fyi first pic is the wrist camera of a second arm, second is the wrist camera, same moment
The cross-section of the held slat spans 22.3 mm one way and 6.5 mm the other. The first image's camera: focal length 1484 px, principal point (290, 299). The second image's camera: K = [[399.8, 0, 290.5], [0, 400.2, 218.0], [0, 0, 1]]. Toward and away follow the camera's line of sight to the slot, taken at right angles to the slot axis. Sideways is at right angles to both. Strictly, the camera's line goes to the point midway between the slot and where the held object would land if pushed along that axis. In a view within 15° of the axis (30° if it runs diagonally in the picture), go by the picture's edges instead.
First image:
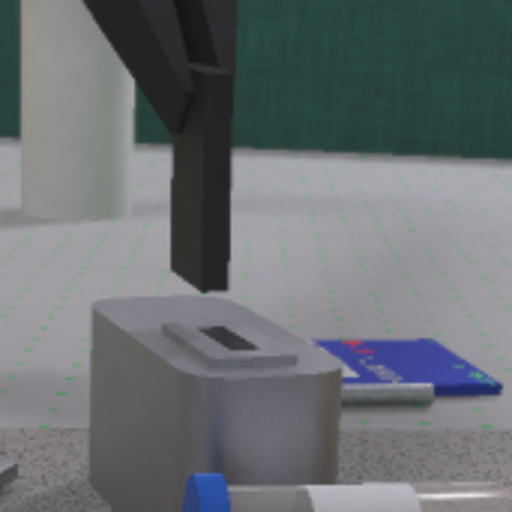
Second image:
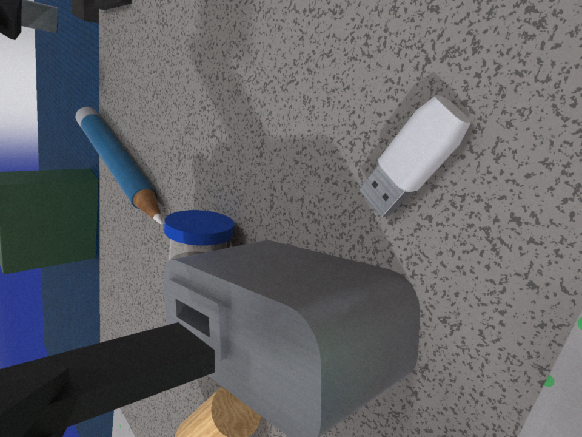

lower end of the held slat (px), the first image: (199, 280)
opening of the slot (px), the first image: (227, 338)
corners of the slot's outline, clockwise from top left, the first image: (194, 327), (223, 326), (261, 349), (231, 350)
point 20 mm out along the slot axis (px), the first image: (230, 247)
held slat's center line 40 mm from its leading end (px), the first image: (201, 105)
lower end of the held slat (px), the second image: (195, 345)
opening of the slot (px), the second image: (191, 317)
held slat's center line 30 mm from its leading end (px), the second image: (81, 381)
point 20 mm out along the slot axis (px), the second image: (132, 335)
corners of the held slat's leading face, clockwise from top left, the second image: (178, 321), (215, 349), (215, 372), (179, 341)
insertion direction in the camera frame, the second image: [0.74, -0.12, 0.67]
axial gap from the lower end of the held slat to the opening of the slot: 9.1 mm
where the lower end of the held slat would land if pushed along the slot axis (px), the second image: (222, 335)
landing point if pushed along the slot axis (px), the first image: (197, 320)

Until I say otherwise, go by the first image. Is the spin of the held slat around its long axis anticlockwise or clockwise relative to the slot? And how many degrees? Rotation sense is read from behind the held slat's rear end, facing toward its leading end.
clockwise, 1 degree

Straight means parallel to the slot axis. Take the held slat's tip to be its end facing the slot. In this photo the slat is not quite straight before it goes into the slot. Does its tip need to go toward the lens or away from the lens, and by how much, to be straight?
Toward the lens, 3°

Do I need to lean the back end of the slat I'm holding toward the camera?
No.

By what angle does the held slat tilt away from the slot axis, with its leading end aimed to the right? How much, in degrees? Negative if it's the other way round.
+1

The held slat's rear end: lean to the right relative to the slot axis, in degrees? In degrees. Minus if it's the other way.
-1

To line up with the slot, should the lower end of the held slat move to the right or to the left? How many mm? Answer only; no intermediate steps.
right, 6.8 mm

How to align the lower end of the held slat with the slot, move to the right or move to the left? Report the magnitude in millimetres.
right, 6.8 mm

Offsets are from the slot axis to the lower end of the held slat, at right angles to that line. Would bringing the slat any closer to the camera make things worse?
No

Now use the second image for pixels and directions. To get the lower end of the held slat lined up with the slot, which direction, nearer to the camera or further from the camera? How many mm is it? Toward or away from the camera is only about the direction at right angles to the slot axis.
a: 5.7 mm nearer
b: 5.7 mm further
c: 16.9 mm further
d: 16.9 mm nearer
c

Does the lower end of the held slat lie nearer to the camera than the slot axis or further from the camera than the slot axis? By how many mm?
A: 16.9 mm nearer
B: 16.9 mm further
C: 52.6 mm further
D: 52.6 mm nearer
A
